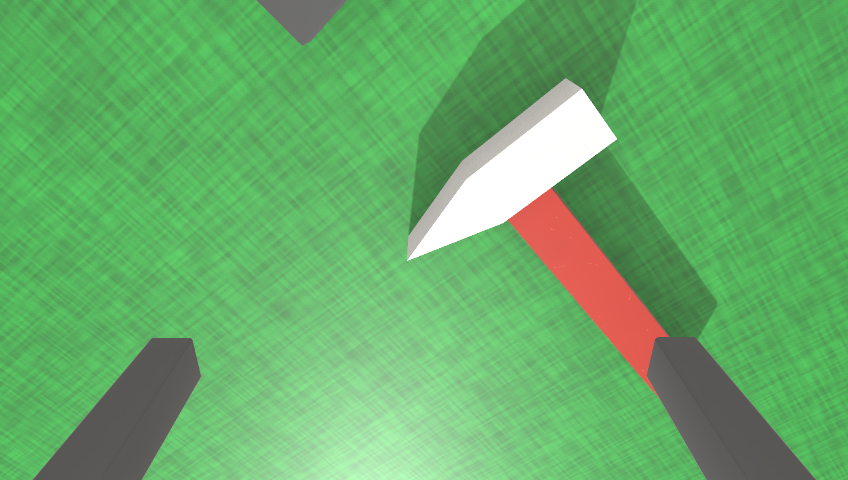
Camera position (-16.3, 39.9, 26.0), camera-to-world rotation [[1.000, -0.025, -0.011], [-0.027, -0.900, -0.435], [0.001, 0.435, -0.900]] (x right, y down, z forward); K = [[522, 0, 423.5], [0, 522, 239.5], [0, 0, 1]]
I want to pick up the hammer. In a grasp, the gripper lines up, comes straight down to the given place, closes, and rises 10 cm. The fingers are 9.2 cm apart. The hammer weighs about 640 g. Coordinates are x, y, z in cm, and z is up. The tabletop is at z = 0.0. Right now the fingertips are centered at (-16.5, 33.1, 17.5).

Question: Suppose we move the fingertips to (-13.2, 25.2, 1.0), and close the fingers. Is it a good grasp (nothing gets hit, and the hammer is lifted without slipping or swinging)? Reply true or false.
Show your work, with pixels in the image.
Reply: Open fingertips: (403, 280) and (569, 280)
Their height above the table: 1.0 cm
Way in: a finger hits the hammer at (591, 283).
Answer: false

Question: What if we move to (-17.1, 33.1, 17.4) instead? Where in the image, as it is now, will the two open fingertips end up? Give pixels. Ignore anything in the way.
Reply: (167, 356) and (617, 355)

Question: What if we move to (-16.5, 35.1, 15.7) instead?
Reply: (210, 233) and (632, 233)
